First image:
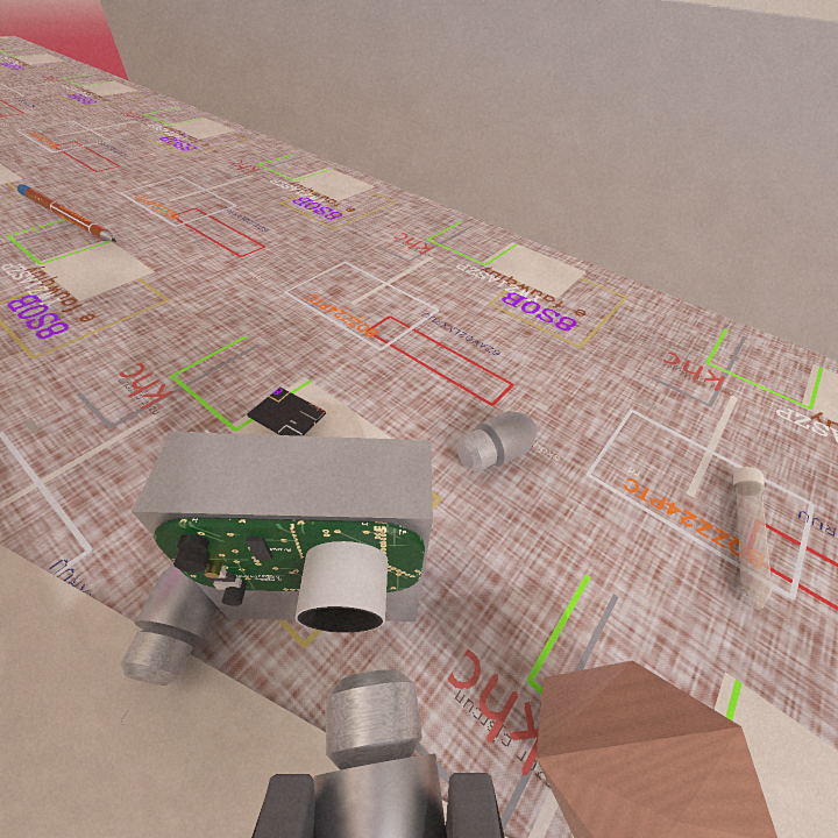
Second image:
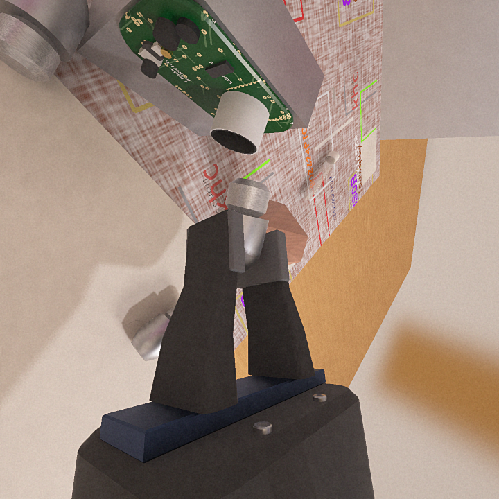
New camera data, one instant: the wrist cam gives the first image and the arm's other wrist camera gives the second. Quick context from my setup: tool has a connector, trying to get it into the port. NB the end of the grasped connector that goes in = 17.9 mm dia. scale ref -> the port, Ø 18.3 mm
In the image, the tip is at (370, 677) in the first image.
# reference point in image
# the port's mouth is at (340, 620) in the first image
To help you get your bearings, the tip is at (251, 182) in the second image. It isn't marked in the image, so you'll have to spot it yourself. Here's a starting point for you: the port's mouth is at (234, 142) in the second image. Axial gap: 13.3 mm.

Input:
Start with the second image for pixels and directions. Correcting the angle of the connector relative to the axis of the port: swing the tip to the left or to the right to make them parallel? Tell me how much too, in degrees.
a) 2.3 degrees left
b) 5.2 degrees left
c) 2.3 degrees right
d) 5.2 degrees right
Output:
d

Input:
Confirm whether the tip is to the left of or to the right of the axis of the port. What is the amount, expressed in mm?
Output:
12 mm right

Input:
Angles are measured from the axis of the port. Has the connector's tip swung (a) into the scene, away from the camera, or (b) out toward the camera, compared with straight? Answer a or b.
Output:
b

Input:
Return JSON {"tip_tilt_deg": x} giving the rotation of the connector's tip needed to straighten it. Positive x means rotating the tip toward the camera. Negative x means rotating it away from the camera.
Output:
{"tip_tilt_deg": -6.5}
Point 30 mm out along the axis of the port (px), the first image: (322, 786)
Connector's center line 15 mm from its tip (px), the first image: (376, 771)
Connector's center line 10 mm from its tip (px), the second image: (246, 205)
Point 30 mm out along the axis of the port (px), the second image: (212, 210)
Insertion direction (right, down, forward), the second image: [0.31, -0.95, -0.01]
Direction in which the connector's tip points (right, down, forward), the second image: [0.23, -0.96, -0.14]
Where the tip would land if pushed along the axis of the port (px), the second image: (261, 151)
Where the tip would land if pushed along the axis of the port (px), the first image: (374, 608)

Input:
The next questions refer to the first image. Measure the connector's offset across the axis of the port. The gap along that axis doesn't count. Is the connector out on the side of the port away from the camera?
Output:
No
